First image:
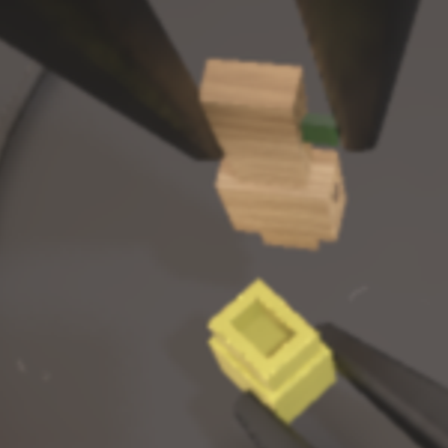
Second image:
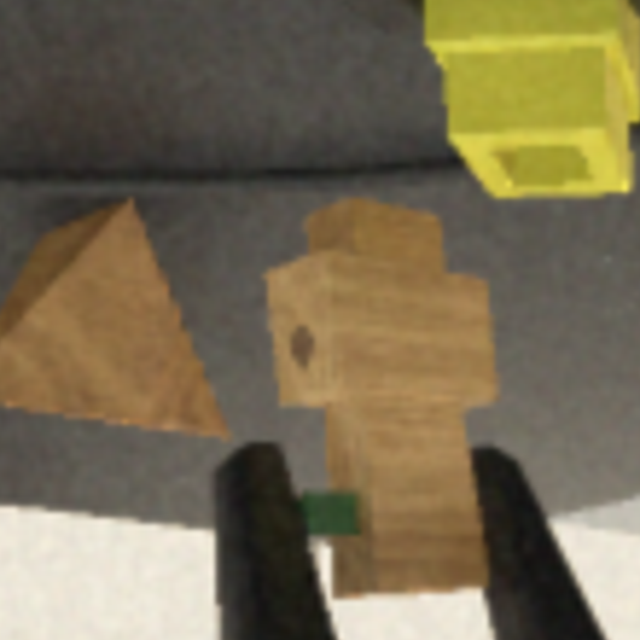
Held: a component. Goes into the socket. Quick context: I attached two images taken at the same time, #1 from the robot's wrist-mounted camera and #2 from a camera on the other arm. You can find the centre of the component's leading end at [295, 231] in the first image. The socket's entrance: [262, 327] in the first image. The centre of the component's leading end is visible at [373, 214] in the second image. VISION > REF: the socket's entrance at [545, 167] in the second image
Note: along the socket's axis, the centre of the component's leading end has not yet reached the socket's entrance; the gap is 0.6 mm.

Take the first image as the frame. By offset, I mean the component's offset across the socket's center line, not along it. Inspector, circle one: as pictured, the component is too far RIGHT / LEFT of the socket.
Right
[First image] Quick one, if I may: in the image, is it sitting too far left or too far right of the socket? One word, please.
right
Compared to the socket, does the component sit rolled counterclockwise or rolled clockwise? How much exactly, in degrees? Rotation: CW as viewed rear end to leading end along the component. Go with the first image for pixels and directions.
Counterclockwise, 34.7°
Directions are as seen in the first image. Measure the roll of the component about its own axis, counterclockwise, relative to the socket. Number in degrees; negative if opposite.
34.7
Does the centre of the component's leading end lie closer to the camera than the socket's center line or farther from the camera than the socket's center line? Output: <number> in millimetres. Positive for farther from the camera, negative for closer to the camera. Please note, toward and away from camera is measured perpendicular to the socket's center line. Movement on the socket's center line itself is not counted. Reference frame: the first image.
21.8
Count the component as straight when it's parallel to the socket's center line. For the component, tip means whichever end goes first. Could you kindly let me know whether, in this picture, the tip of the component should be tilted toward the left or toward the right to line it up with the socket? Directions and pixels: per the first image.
The tip should be tilted toward the left.
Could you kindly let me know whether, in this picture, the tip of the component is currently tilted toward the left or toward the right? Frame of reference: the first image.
The tip is tilted toward the right.
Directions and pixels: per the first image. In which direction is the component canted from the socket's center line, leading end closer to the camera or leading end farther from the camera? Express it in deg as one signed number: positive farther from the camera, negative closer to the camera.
2.5
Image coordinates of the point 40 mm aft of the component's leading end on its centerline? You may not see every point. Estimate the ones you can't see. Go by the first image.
[253, 97]
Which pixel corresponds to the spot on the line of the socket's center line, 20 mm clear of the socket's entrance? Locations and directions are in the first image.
[244, 275]
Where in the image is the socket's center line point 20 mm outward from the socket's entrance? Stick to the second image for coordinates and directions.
[550, 365]
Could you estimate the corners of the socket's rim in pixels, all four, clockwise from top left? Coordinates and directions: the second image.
[488, 148], [578, 145], [596, 185], [515, 188]
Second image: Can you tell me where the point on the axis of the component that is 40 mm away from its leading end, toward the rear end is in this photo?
[411, 568]
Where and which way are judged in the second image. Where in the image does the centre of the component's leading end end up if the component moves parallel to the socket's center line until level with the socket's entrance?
[373, 209]
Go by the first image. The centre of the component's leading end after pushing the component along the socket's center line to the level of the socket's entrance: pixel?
[295, 233]
